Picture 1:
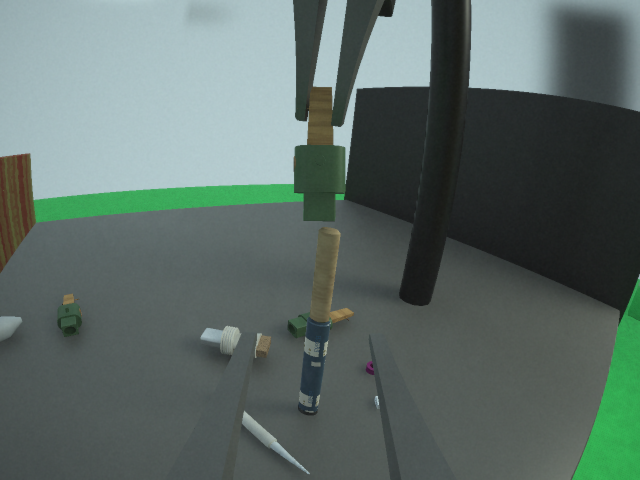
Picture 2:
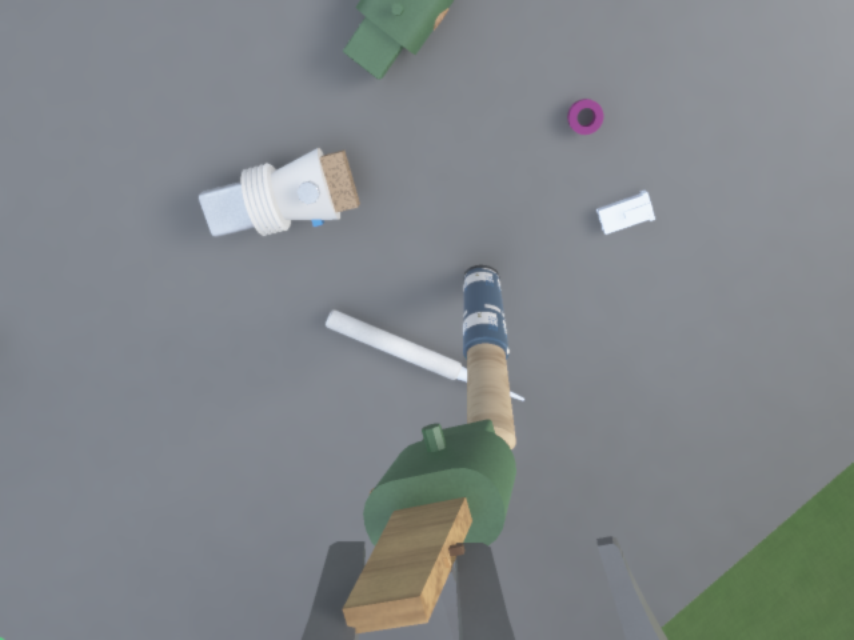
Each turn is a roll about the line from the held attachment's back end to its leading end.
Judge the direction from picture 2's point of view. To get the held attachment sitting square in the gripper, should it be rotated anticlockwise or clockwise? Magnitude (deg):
clockwise, 17°
